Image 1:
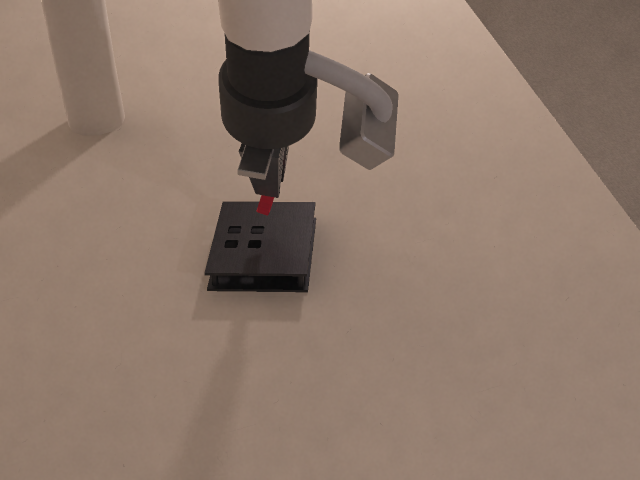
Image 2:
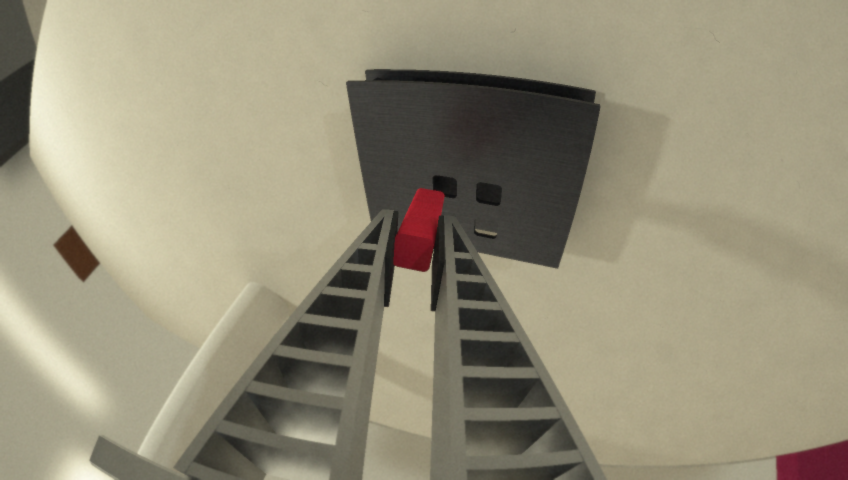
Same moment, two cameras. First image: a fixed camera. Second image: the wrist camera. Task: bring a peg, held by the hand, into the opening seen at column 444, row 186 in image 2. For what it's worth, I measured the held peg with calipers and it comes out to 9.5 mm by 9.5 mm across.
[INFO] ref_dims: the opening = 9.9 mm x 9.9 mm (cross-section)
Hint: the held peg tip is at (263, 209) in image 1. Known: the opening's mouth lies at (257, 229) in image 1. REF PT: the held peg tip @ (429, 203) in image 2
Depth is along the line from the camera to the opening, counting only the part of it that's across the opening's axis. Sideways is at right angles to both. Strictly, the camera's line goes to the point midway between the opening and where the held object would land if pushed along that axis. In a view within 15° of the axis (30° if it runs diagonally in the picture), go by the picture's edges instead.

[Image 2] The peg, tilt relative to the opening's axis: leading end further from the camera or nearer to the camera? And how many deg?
21° further
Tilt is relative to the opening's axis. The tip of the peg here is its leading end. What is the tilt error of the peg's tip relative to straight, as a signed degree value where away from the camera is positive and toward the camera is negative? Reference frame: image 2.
+21°
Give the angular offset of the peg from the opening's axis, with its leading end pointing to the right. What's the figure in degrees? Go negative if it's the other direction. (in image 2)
-4
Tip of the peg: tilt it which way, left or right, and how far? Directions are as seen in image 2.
4° to the right
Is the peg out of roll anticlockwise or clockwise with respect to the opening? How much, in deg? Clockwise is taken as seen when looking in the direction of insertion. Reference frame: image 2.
8° clockwise
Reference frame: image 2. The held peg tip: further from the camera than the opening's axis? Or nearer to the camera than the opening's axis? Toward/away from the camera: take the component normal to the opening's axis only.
nearer
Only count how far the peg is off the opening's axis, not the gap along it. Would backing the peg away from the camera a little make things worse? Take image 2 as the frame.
No
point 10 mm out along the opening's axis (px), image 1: (256, 219)
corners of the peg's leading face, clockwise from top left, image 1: (259, 202), (271, 206), (268, 216), (256, 211)
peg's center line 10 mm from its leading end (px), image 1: (266, 200)
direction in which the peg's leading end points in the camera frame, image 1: [-0.24, 0.61, 0.76]
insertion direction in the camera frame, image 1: [0.05, 0.79, 0.61]
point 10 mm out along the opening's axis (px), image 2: (437, 201)
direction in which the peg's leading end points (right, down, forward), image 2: [0.13, -0.44, 0.89]
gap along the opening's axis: 1.95 cm
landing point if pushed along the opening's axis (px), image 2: (445, 173)
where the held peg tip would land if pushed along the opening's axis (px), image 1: (265, 230)
